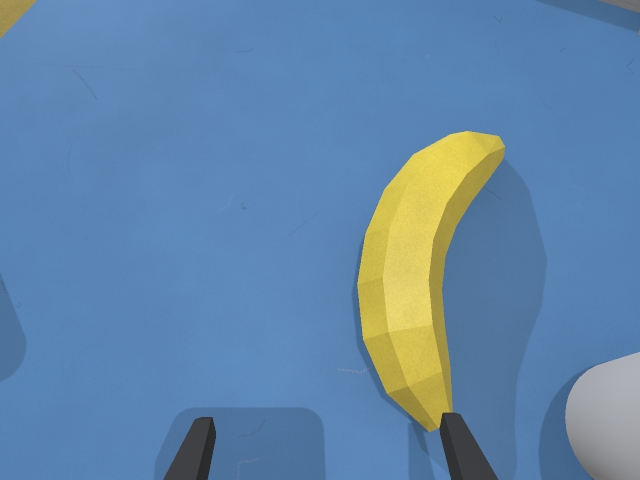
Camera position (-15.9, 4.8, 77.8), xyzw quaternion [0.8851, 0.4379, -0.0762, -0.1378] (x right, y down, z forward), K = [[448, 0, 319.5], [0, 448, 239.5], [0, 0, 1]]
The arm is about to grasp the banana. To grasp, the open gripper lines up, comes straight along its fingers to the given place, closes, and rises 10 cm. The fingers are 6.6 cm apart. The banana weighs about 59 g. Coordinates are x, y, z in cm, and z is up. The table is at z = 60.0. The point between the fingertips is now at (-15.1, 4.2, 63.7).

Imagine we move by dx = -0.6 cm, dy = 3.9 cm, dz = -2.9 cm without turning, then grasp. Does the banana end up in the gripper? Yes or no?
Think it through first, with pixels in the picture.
Open fingertips: (311, 337) and (489, 334)
Their height above the table: 0.8 cm
Way in: clear.
The fingers overlap it by 2.3 cm from their tips.
Width at the pads: 3.0 cm
Once gripped, the pads press on it head-on.
Weight: about 59 g
Center of mass: (421, 250)
The pads can hold that.
Answer: Yes
